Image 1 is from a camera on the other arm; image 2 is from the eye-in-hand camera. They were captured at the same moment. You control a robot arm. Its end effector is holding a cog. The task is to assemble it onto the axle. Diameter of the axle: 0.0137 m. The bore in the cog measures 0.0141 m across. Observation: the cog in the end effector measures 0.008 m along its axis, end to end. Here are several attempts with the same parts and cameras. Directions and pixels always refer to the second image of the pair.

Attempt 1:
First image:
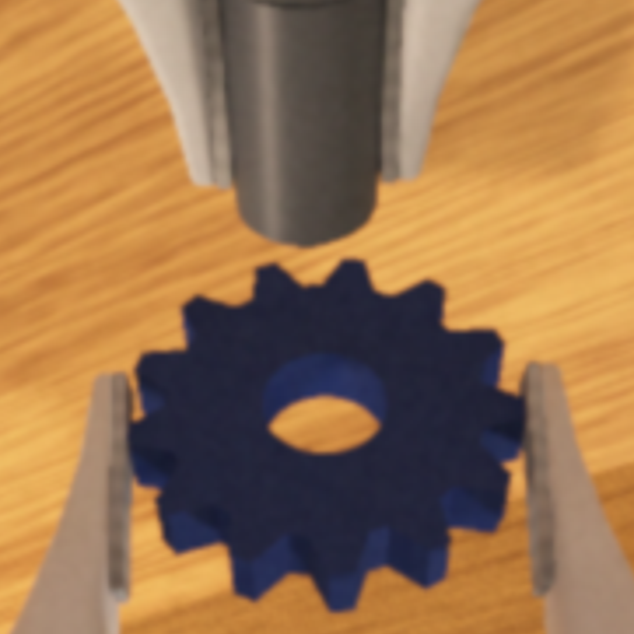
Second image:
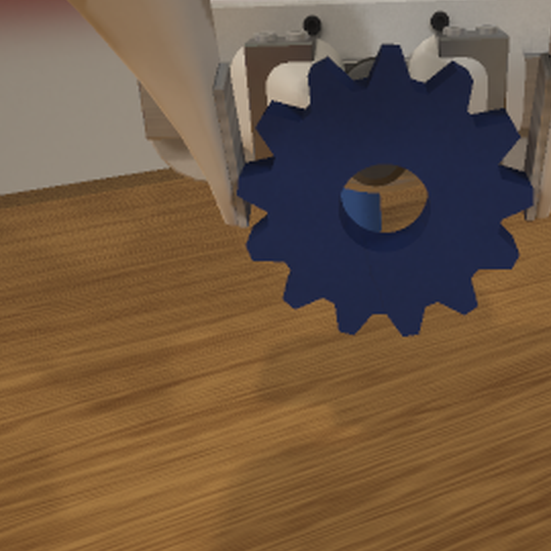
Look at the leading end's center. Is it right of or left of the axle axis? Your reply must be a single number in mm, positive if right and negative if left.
2

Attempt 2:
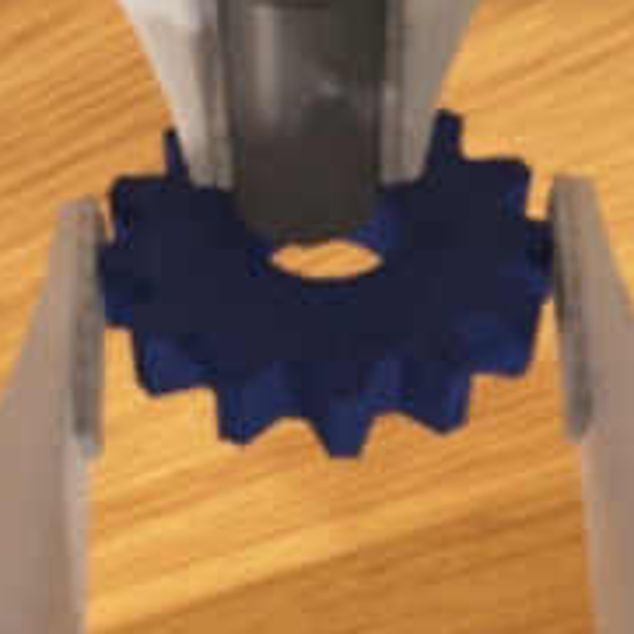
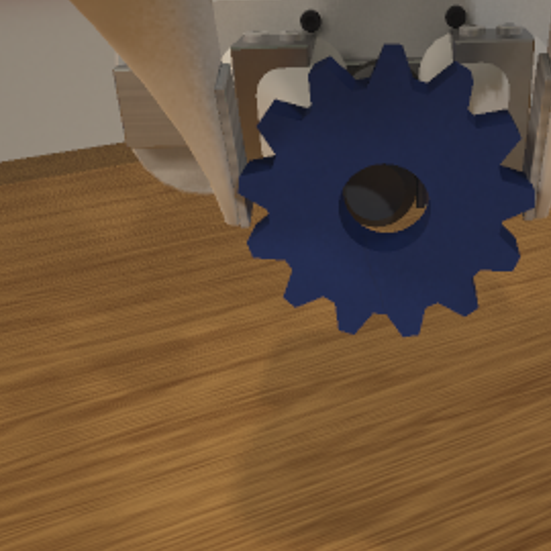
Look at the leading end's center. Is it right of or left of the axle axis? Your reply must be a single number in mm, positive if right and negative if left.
2

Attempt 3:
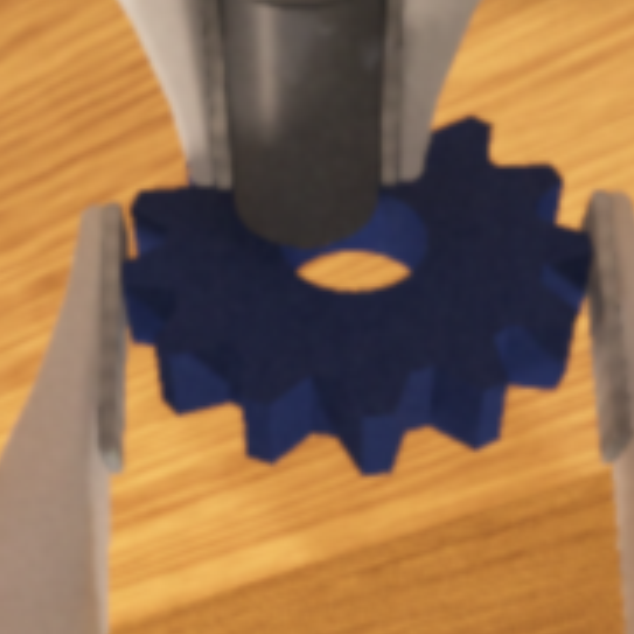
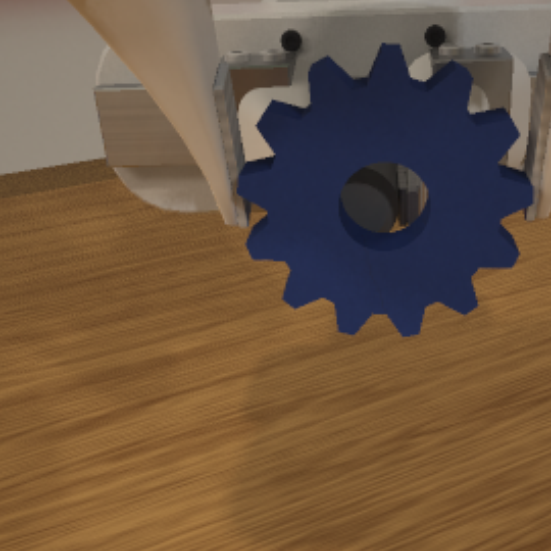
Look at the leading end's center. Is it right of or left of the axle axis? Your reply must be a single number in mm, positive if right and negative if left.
4

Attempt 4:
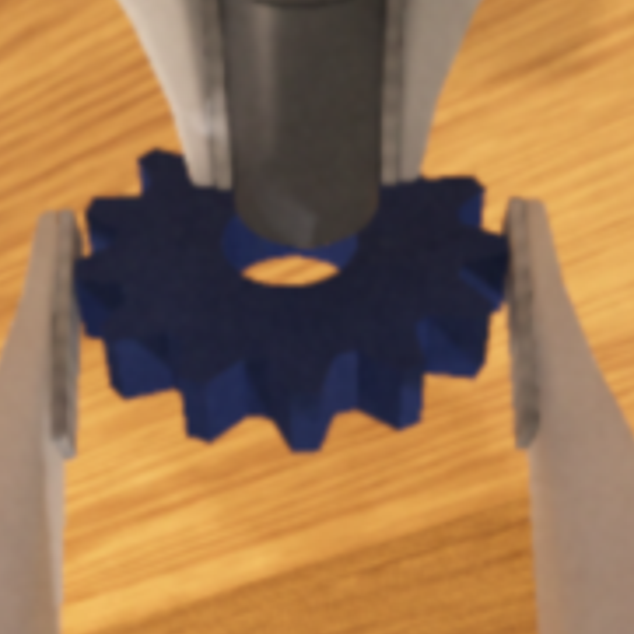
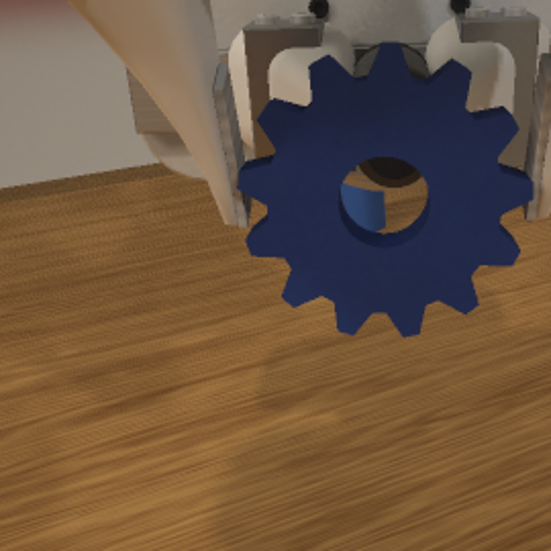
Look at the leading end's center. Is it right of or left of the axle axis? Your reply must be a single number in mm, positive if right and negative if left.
-2
